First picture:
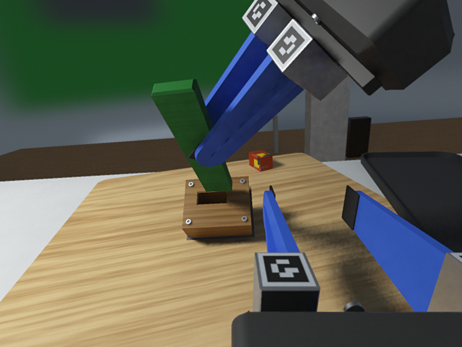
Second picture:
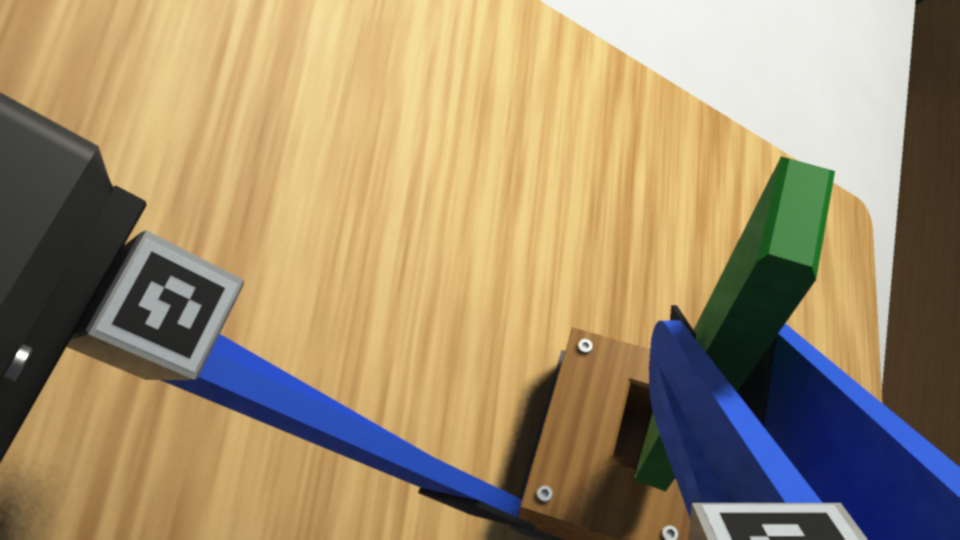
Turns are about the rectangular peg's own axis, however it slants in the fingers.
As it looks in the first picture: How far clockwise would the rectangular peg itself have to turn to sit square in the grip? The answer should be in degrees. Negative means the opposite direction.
-21.3
